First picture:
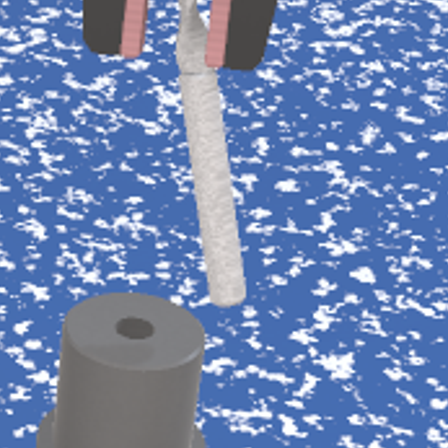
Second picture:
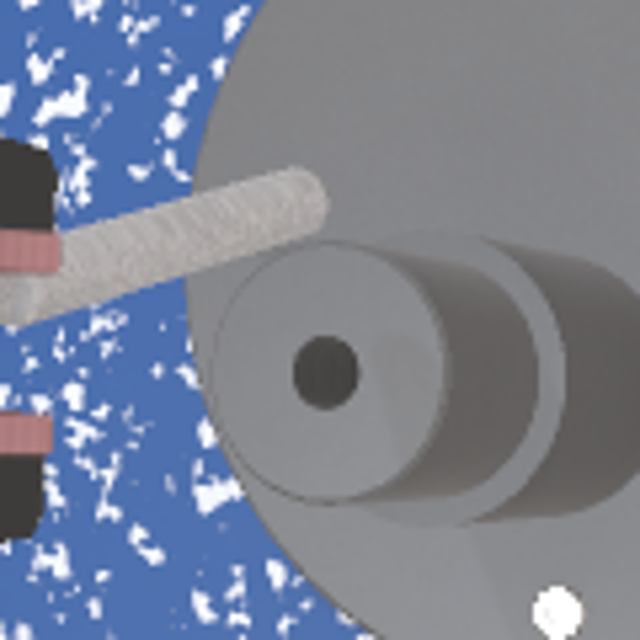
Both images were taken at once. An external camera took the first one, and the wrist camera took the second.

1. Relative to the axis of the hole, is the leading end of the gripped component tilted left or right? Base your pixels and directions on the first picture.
Right
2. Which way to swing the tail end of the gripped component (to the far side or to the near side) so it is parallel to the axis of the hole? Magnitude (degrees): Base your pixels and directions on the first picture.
9.3 degrees to the near side
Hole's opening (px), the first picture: (134,328)
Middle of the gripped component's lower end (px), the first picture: (228,301)
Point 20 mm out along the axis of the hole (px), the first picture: (151,185)
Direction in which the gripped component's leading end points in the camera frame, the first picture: [0.16, 0.90, 0.41]
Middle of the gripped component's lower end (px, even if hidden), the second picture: (303,200)
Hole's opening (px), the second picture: (325,372)
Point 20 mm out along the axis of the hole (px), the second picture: (180,364)
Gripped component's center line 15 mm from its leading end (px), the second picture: (160,243)
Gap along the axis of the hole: 6.1 mm
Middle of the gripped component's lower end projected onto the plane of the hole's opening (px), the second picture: (343,208)
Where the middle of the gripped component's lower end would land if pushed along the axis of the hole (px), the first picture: (222,343)
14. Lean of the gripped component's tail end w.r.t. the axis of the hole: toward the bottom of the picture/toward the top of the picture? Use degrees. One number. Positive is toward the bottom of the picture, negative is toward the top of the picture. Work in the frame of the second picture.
+15.6
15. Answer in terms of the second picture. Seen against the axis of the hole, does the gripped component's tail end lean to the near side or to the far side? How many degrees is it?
7.8 degrees to the far side
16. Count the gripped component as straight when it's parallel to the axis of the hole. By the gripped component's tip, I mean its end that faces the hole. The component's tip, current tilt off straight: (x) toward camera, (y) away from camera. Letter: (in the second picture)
x
